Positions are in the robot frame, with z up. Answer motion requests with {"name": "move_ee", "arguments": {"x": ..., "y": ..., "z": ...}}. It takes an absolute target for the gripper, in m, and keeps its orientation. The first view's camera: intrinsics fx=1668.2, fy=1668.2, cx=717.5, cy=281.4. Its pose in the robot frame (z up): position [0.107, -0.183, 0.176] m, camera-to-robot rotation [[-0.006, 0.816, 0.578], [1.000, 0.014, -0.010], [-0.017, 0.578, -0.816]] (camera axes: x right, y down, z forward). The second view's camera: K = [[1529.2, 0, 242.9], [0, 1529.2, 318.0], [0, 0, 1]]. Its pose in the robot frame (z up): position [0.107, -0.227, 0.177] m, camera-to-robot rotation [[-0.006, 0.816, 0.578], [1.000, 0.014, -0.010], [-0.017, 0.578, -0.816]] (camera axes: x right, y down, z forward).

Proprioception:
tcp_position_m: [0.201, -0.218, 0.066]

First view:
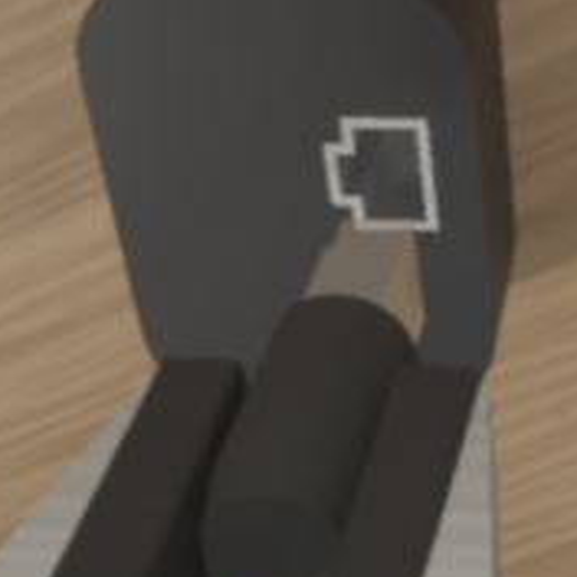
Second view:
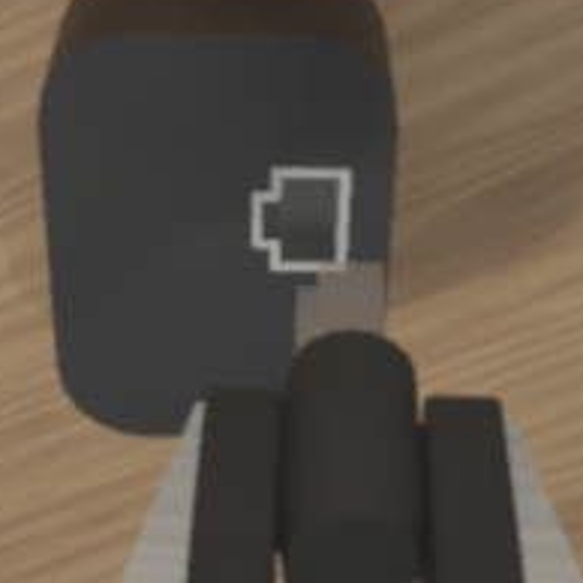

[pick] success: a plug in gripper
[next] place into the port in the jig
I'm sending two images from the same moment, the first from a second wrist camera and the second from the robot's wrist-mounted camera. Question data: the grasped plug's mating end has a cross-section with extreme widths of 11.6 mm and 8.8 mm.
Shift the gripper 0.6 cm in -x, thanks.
{"name": "move_ee", "arguments": {"x": 0.195, "y": -0.218, "z": 0.066}}
